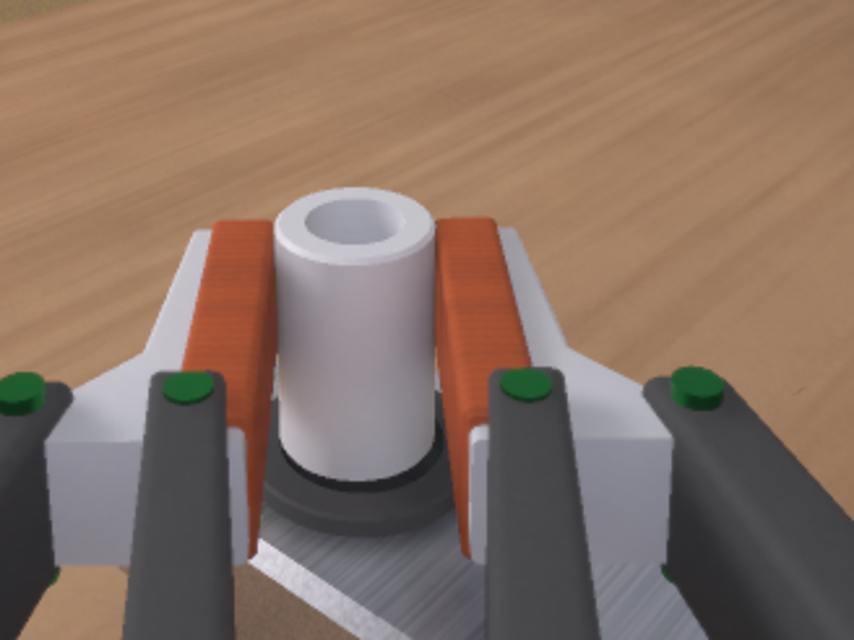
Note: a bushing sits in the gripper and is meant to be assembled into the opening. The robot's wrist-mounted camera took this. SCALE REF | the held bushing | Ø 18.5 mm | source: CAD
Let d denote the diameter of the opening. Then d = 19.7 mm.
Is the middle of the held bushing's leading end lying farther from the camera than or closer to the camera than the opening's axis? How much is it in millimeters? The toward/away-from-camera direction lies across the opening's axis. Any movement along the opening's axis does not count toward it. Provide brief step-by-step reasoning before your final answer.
Leading end at (357, 429), opening at (361, 437)
Gap along the axis ≈ 1.2 mm
Pushed straight in, it lands at (357, 438)
Its miss has a component of 0.3 px closer to the camera
Scale that way ≈ 5.31 px/mm
Offset = 0.3 / 5.31 = 0.1 mm
=> Closer, 0.1 mm
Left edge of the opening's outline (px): (280, 438)
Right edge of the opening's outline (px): (443, 437)
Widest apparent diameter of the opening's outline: 164 px
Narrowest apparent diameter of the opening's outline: 104 px
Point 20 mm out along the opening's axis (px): (359, 287)
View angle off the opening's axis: 54°
